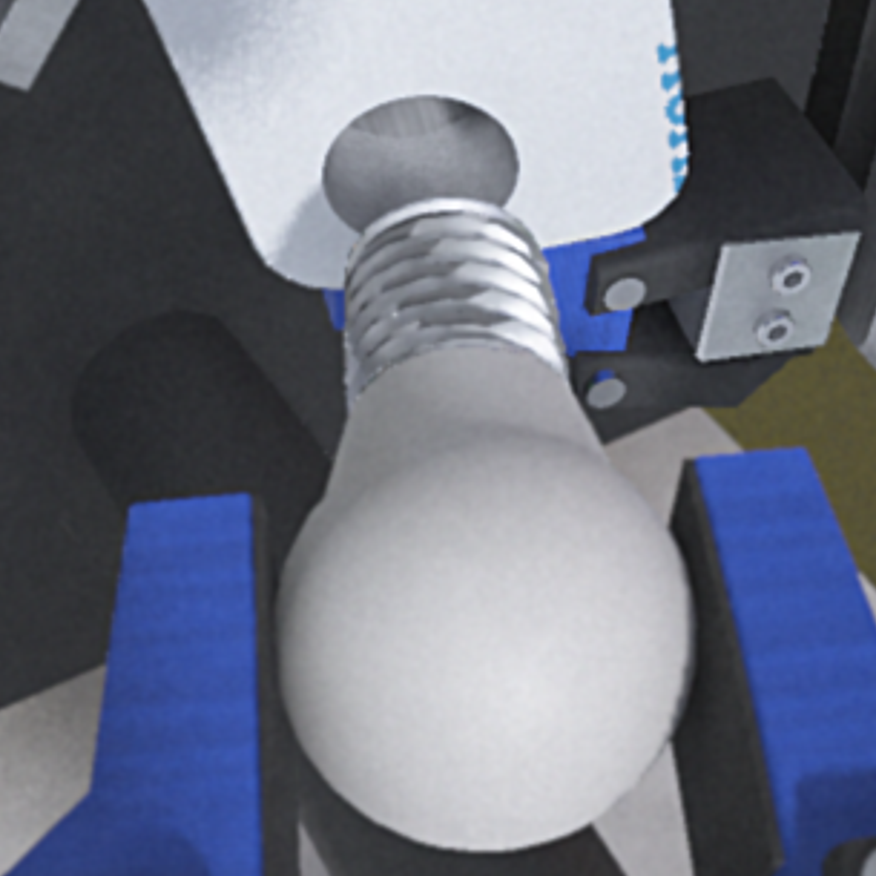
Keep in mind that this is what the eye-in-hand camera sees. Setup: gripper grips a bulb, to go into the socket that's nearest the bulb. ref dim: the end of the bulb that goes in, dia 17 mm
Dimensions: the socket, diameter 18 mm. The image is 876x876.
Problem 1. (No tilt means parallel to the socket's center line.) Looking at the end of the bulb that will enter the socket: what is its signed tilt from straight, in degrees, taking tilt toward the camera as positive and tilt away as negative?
-1.6°
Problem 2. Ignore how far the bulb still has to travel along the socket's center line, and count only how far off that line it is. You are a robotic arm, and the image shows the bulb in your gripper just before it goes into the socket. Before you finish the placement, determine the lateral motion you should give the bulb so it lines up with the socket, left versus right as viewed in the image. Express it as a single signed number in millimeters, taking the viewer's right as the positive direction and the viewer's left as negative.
-0.7 mm
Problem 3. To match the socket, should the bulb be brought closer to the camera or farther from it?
Farther
